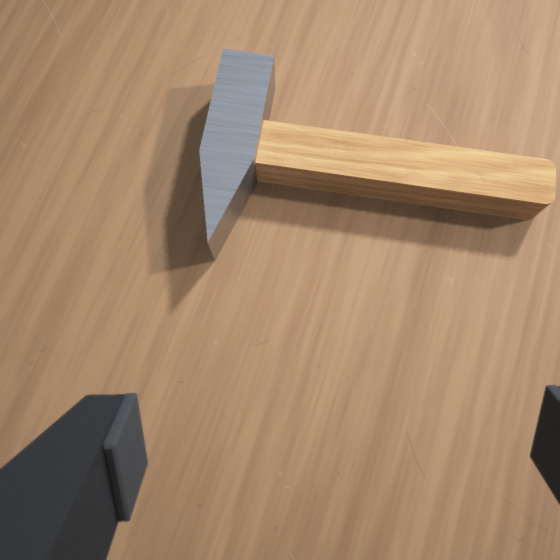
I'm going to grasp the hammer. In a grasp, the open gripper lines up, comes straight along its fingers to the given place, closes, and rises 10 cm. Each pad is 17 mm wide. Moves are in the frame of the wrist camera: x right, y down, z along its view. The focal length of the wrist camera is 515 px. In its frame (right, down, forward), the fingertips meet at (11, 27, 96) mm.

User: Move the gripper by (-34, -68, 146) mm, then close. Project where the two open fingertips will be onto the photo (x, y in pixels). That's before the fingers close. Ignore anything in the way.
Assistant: (152, 194) and (307, 191)

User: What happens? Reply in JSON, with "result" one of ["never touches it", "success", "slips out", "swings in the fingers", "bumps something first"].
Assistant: {"result": "swings in the fingers"}
